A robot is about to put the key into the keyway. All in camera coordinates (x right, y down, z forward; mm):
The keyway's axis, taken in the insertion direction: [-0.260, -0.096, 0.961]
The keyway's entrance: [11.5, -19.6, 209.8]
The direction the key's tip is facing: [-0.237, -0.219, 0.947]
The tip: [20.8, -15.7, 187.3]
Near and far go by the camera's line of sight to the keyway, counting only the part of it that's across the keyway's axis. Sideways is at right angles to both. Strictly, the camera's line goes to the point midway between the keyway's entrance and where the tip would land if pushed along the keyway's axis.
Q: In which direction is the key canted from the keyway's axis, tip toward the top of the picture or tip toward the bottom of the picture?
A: up
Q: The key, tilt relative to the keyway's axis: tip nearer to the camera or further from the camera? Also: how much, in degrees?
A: 1° further
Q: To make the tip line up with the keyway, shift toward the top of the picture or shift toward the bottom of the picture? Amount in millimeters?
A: 1.6 mm up
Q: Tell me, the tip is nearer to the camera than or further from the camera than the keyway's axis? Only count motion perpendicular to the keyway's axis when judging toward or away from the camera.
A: further
